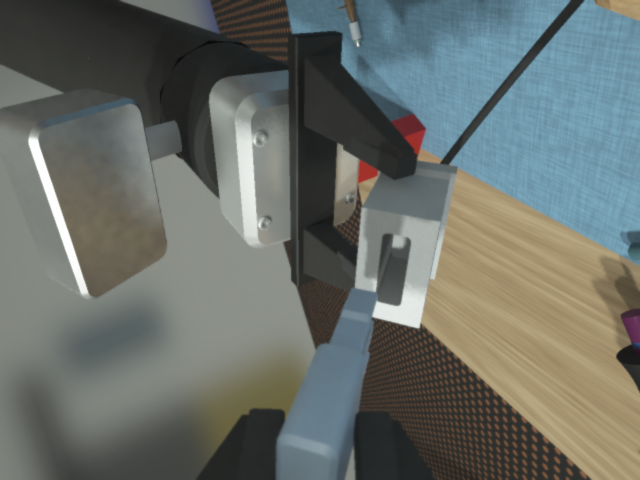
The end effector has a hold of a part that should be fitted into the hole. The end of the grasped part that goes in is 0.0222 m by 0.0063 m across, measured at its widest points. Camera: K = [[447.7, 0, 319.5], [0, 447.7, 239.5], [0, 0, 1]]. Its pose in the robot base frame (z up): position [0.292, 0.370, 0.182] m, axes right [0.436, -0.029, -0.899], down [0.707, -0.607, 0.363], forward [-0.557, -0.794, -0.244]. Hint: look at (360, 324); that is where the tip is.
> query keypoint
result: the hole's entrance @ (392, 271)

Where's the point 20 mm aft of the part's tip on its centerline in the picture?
(341, 381)

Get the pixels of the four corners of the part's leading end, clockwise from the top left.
(351, 287), (378, 292), (368, 358), (344, 353)

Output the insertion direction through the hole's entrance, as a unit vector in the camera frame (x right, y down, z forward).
[0.32, -0.51, 0.80]

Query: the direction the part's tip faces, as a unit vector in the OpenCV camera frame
[0.27, -0.42, 0.87]

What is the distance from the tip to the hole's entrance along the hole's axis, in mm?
19.0 mm

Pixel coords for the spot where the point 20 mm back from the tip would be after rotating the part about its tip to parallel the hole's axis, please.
(336, 387)

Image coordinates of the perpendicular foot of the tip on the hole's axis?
(376, 316)

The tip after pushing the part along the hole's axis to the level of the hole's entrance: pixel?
(377, 279)

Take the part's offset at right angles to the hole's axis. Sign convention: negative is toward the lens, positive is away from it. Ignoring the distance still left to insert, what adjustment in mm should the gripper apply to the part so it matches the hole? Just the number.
-4.2

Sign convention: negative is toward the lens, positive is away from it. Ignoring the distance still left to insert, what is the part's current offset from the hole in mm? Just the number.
4.2

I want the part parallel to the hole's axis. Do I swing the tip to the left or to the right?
Right

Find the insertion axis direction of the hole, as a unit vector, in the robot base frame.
[-0.67, -0.33, -0.67]

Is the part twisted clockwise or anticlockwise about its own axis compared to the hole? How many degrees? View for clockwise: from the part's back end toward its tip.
0°

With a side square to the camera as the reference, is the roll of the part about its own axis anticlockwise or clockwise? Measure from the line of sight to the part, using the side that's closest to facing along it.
Anticlockwise

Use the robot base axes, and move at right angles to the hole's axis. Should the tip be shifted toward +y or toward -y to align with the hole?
+y

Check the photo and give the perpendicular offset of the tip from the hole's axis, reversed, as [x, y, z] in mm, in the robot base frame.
[1.6, 3.6, -3.3]

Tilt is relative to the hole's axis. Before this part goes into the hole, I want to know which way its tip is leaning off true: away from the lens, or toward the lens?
Away from the lens

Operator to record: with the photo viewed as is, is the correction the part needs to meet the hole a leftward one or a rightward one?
Rightward

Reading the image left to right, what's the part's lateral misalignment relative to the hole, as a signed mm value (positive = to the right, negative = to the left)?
-3.0 mm

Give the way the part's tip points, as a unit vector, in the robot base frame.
[-0.66, -0.44, -0.61]
